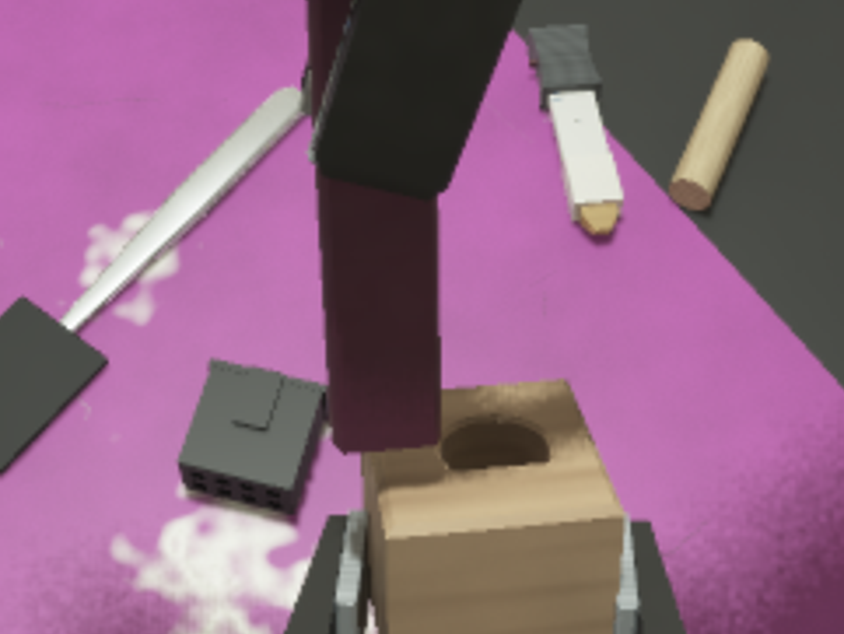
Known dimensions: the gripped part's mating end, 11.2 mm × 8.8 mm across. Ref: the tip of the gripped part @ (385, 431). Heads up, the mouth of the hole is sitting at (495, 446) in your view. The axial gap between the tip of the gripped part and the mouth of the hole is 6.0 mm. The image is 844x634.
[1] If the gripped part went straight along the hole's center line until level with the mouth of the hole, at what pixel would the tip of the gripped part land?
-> (386, 480)

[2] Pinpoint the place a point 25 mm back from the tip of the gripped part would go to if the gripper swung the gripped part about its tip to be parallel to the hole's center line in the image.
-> (381, 206)

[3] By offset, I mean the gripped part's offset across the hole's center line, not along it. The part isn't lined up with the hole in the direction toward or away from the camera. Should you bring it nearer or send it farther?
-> Farther

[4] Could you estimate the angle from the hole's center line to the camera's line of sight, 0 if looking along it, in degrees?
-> 56.3°

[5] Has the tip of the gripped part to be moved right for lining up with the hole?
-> yes

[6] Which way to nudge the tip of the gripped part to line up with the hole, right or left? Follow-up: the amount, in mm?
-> right, 11 mm

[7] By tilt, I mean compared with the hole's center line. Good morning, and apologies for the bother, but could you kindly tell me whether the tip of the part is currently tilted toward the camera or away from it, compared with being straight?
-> Away

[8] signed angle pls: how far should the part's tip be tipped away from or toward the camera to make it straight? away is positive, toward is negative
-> -3.4°

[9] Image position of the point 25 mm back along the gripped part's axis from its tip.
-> (378, 213)
